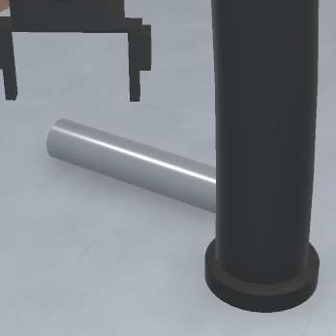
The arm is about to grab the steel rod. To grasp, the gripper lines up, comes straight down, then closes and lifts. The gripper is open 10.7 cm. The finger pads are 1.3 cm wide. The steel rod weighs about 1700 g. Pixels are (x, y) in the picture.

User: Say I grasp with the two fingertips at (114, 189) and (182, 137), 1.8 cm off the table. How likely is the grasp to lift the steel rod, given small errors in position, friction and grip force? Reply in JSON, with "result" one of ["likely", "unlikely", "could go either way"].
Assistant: {"result": "could go either way"}
